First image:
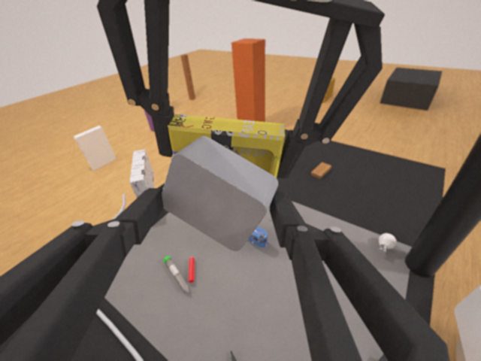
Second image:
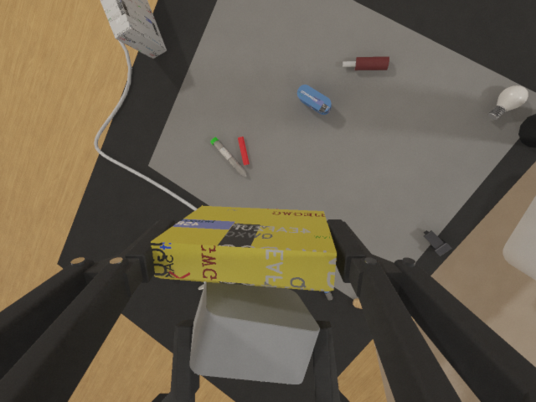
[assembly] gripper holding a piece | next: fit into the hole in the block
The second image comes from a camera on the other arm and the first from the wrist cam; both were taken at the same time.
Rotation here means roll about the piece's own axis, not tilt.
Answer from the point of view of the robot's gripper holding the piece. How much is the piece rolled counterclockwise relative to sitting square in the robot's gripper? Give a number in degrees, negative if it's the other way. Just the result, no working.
-22
